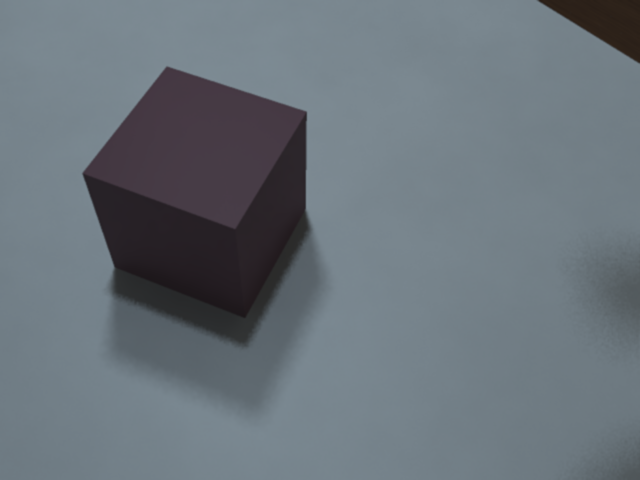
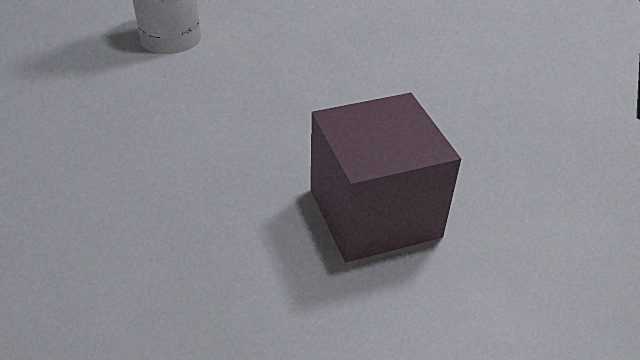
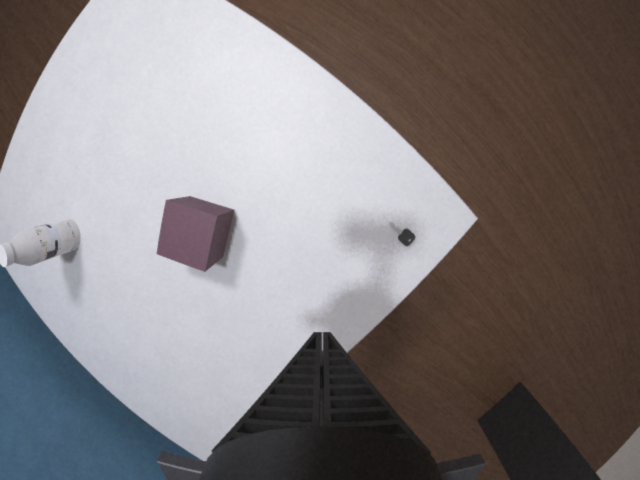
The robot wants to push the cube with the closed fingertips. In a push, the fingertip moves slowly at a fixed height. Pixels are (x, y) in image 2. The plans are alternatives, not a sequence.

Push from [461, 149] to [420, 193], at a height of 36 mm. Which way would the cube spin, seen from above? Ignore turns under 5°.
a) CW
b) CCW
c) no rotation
a

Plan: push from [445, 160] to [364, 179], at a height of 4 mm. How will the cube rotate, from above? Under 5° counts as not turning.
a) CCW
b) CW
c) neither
a

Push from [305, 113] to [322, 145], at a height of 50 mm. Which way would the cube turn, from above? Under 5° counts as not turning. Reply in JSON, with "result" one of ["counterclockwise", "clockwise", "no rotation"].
{"result": "counterclockwise"}

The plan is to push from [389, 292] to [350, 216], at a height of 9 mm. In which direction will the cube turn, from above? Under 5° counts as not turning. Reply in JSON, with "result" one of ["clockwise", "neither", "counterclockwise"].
{"result": "clockwise"}

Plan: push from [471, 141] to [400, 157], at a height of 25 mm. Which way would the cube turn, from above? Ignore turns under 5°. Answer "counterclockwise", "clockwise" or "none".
counterclockwise

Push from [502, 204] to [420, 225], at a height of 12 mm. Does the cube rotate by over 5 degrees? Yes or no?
Yes
